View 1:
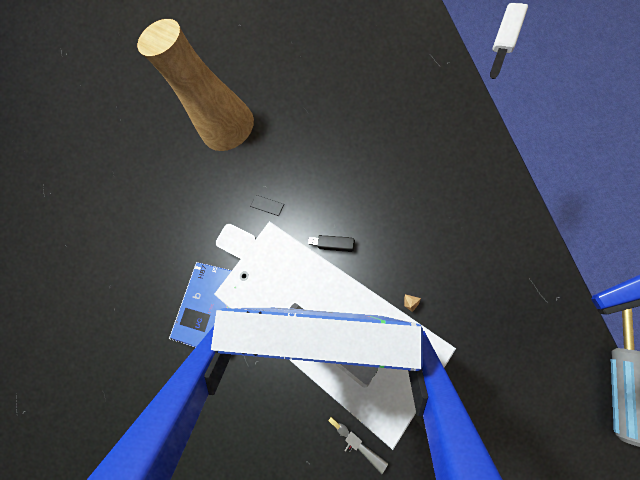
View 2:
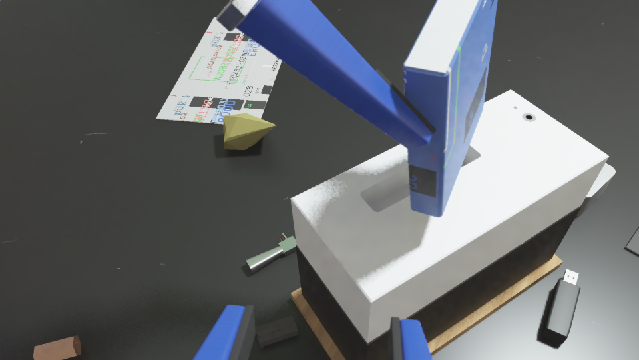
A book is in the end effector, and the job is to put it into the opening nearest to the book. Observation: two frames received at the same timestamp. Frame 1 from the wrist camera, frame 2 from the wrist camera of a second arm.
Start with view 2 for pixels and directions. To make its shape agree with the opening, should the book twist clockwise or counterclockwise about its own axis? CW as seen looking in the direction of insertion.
clockwise
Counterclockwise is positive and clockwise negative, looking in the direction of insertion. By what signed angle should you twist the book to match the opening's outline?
-32°
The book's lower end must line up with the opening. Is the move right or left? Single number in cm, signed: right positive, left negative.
-1.17
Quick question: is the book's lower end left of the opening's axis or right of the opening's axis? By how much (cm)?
1.17 cm right
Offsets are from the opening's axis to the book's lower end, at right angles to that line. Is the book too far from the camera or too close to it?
Too close to the camera, by 4.2 mm.
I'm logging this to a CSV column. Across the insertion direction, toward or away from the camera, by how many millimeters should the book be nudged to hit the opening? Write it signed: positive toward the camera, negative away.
-4.2
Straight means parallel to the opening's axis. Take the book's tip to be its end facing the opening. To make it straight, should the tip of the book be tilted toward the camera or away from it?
The tip should be tilted 8° toward the camera.
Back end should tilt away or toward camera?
away
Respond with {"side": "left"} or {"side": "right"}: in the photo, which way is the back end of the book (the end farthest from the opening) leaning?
{"side": "left"}
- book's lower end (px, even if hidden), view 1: (326, 323)
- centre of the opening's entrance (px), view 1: (327, 342)
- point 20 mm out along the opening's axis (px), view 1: (321, 343)
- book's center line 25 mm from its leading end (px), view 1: (324, 326)
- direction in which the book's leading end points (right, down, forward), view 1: [0.06, 0.21, 0.98]
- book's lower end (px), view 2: (448, 156)
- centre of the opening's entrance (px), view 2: (422, 174)
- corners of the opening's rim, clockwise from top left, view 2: (357, 193), (462, 139), (482, 155), (376, 213)
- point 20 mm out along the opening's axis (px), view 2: (426, 148)
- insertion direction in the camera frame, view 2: [0.04, 0.67, 0.74]
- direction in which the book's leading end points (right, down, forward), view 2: [0.18, 0.57, 0.80]
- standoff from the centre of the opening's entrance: 2.11 cm
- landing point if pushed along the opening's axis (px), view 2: (442, 183)
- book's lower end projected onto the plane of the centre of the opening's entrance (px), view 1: (332, 324)
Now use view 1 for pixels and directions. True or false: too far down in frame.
False
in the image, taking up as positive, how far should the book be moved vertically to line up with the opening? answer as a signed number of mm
-12.0 mm
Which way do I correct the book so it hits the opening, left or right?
left
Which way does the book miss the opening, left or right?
right
